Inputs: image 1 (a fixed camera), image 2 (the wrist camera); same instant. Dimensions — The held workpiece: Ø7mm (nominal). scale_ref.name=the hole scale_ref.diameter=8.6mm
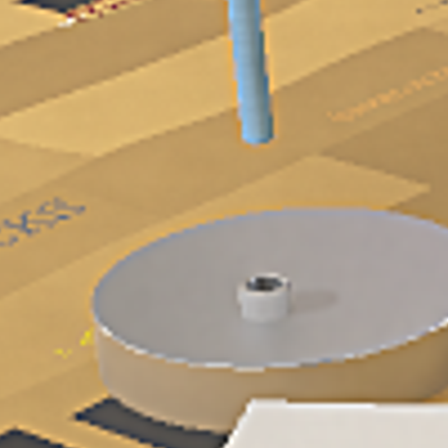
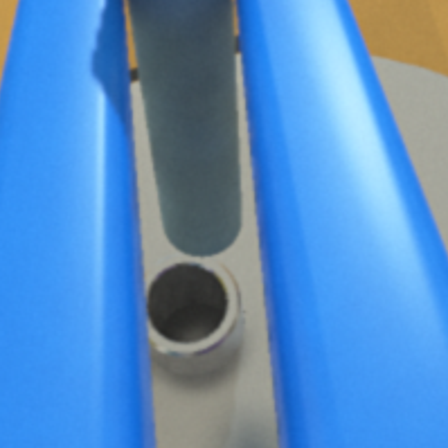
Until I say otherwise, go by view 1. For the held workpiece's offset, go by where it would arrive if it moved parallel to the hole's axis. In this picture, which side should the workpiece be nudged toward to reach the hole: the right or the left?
It should be nudged toward the left.

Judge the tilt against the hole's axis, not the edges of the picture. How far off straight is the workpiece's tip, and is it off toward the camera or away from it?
2°, toward the camera

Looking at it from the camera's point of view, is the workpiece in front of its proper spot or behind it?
behind

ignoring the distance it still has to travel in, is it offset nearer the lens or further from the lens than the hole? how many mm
further from the lens, 5 mm
